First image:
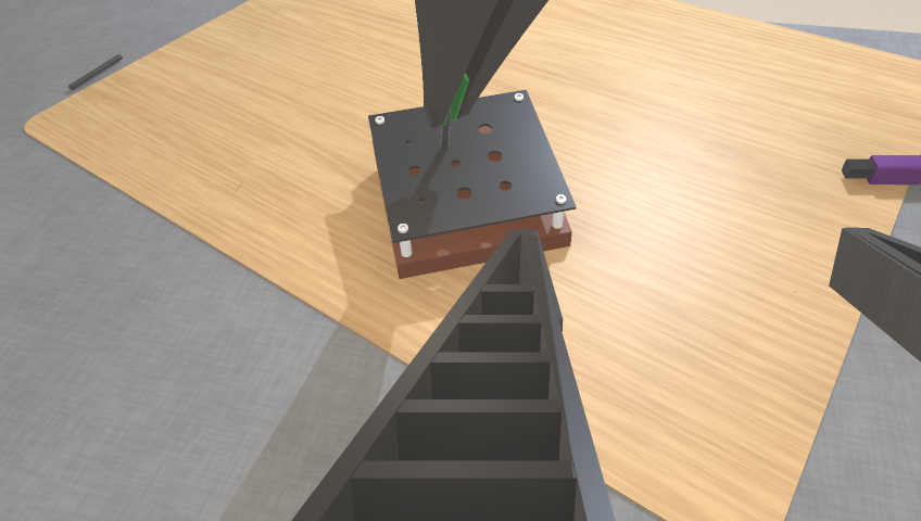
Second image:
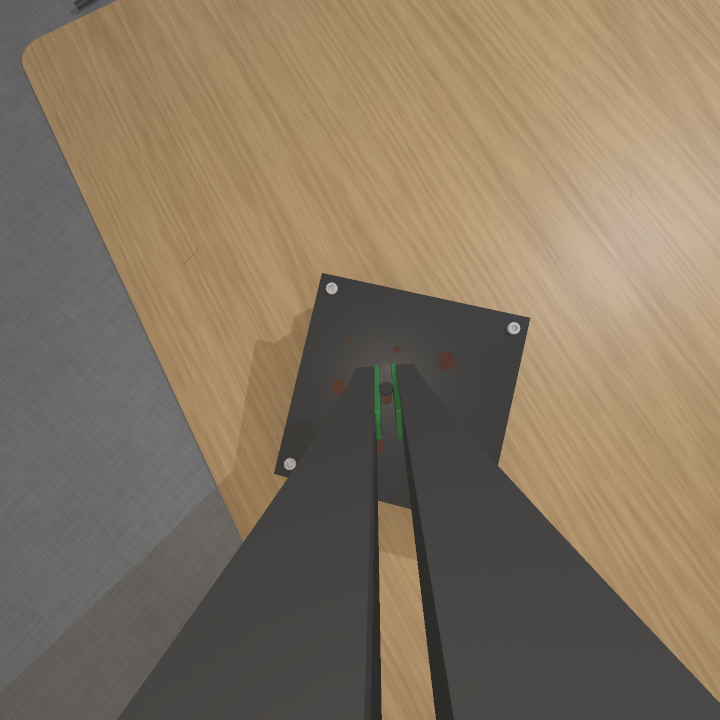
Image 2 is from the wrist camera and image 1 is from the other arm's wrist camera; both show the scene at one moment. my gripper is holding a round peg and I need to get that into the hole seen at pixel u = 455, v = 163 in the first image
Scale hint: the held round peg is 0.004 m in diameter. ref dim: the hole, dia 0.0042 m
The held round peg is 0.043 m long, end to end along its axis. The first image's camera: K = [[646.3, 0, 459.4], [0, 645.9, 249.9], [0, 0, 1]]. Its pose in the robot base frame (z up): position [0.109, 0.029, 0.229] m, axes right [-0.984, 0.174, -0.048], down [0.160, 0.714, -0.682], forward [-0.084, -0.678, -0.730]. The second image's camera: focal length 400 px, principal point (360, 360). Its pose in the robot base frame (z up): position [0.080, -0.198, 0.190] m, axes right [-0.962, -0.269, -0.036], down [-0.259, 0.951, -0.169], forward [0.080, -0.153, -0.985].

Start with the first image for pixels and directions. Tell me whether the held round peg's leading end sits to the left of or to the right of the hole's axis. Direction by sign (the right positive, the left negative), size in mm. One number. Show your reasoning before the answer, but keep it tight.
Leading end at (444, 147), hole at (455, 163)
Gap along the axis ≈ 0.4 mm
Pushed straight in, it lands at (444, 147)
Its miss has a component of 10.0 px to the left
Scale that way ≈ 2.08 px/mm
Offset = 10.0 / 2.08 = 4.8 mm
Answer: -4.8

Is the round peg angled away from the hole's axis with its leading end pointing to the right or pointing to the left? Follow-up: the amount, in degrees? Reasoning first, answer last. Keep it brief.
Leading end at (444, 147)
10 mm back along its center line: (445, 134)
If it were straight, that would be at (443, 132)
The difference has a component of 1.6 px to the right
At about 2.12 px/mm, that's 1.6 / 2.12 = 0.8 mm
Its back end leans asin(0.8 / 10) = 5° that way, so its leading end points to the left
Answer: left, 5°

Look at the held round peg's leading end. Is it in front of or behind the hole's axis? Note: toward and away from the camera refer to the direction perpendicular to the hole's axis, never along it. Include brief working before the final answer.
Leading end at (444, 147), hole at (455, 163)
Gap along the axis ≈ 0.4 mm
Pushed straight in, it lands at (444, 147)
Its miss has a component of 15.7 px away from the viewer
Scale that way ≈ 1.5 px/mm
Offset = 15.7 / 1.5 = 10.5 mm
Answer: behind

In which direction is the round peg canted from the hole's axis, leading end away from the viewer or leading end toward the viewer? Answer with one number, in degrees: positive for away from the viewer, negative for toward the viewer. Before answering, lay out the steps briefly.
If it were straight, the round peg would be seen about 45° from end-on
It's seen about 37° from end-on
Its back end leans 45 - 37 = 8° toward the viewer, so its leading end points away from the viewer
Answer: 8

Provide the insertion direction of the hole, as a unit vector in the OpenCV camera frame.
[0.02, 0.59, 0.81]

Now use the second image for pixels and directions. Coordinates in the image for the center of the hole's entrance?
(385, 398)

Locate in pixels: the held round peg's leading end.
(385, 368)

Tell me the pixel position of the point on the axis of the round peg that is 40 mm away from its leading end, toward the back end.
(386, 386)

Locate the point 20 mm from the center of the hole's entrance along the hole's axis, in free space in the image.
(385, 400)

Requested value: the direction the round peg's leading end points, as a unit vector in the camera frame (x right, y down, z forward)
[0.05, -0.11, 0.99]

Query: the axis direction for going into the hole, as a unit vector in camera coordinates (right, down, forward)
[0.06, 0.05, 1.00]

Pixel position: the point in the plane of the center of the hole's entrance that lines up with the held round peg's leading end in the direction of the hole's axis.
(385, 368)

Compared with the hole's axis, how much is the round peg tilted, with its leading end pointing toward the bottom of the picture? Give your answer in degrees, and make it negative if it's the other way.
-9

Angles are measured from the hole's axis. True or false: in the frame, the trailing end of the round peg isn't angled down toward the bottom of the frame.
False

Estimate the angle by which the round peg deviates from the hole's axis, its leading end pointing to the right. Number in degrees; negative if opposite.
-1
